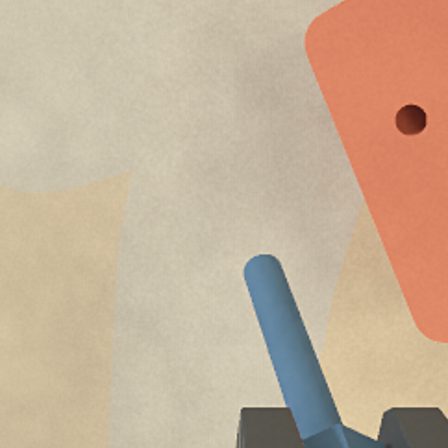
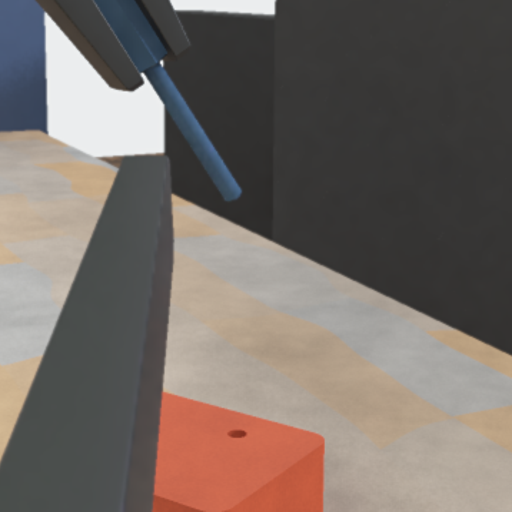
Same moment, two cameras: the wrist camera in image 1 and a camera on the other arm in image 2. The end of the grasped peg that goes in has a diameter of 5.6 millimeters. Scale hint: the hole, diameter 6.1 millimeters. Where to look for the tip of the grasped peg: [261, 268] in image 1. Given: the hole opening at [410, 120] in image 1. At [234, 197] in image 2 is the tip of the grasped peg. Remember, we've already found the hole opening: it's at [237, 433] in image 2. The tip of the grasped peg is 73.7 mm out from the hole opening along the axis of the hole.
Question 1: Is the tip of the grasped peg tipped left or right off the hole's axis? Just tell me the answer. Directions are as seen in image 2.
right

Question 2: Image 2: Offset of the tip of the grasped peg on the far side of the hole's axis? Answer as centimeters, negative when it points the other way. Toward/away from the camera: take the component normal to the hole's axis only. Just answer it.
0.2

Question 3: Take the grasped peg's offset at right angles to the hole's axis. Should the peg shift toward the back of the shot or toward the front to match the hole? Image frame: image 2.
Toward the front

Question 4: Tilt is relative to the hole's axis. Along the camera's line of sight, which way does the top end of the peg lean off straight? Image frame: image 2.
Toward the camera

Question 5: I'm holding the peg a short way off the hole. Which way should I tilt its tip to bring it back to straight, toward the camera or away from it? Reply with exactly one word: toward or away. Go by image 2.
toward

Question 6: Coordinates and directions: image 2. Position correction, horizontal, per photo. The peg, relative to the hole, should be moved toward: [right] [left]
Right

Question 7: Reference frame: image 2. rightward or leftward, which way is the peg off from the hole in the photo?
leftward
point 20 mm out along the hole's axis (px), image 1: [378, 149]
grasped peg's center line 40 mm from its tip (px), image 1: [318, 427]
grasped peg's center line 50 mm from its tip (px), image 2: [144, 56]
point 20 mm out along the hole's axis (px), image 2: [237, 371]
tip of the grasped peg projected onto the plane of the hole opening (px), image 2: [233, 430]
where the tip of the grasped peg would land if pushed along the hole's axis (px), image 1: [408, 132]

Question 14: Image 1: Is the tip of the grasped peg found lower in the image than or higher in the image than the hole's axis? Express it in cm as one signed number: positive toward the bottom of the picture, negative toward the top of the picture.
0.2

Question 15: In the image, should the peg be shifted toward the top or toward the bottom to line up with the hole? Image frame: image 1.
Toward the top
